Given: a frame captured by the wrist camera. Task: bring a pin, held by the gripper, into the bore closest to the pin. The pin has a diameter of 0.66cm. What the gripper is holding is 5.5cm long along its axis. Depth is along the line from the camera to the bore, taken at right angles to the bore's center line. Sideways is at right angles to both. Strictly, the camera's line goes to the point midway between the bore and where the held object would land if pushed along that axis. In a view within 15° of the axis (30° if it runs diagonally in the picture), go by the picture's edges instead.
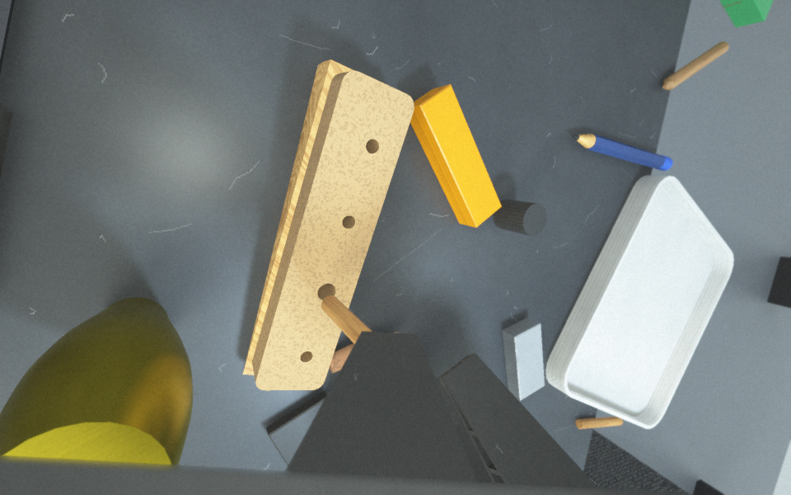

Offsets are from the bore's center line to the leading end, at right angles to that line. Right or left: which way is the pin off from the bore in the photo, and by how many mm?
Left, 2 mm
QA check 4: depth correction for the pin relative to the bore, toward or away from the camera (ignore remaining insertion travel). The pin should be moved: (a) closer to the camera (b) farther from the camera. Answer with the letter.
b
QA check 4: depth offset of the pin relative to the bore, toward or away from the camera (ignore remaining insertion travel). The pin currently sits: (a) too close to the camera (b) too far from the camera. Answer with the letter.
a
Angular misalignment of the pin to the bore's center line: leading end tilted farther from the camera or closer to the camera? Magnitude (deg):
0 deg
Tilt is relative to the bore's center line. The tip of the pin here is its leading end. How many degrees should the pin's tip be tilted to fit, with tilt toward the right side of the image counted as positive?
7°
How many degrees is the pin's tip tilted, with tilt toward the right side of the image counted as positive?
-7°
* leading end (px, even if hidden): (329, 303)
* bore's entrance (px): (326, 292)
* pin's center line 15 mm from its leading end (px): (345, 320)
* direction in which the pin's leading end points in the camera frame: [-0.52, -0.26, 0.82]
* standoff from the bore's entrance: 11 mm
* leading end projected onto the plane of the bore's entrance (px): (321, 291)
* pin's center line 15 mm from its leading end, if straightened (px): (341, 323)
